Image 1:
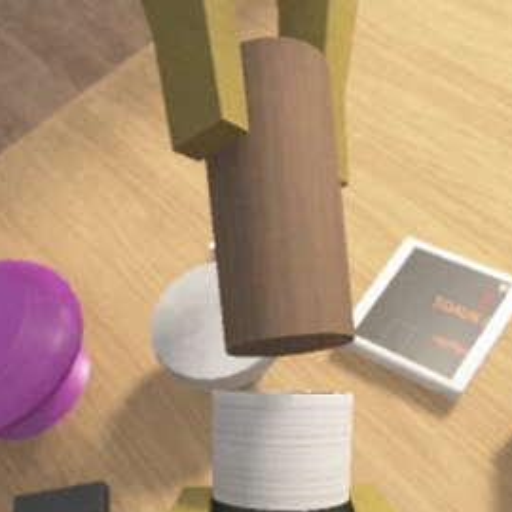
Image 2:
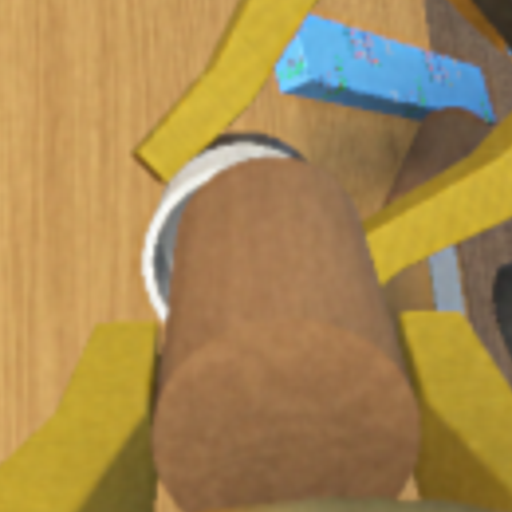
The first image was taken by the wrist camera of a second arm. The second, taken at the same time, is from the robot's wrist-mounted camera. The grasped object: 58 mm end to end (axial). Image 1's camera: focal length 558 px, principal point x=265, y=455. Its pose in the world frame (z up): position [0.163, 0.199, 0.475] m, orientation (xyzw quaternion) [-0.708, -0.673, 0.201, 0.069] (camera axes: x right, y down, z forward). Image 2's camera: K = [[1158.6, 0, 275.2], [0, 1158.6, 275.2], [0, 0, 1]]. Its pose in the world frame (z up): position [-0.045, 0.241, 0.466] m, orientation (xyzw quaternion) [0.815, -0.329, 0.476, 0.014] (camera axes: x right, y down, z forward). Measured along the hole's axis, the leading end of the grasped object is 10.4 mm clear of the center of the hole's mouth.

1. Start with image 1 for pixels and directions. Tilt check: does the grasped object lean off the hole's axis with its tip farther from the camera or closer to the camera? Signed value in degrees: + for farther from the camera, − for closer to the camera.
-5
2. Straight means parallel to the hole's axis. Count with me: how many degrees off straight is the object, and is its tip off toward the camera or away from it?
5 degrees, toward the camera.
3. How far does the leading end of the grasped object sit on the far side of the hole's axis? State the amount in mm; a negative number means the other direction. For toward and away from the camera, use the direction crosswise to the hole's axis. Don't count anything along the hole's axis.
-6
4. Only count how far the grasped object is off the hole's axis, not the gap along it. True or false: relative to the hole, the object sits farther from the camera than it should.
False
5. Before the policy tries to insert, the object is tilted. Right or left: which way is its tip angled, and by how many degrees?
Right, 7 degrees
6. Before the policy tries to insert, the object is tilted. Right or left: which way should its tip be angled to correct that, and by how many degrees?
Left, 7 degrees
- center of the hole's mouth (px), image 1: x=282, y=392
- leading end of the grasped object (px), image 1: x=290, y=346
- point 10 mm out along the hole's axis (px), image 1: x=283, y=350
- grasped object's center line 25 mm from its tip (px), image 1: x=278, y=233
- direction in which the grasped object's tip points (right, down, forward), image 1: [0.10, 0.99, 0.04]
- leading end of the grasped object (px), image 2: x=270, y=246
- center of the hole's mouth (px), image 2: x=244, y=264
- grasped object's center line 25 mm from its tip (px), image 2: x=275, y=314
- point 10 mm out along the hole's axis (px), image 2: x=245, y=279
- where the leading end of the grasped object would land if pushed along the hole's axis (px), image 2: x=268, y=232
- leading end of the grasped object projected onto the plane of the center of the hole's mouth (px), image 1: x=289, y=393
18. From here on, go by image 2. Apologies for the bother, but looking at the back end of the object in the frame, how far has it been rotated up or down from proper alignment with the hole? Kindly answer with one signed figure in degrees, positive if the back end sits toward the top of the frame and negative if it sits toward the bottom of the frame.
-9°
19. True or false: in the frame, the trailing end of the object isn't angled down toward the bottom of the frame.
False
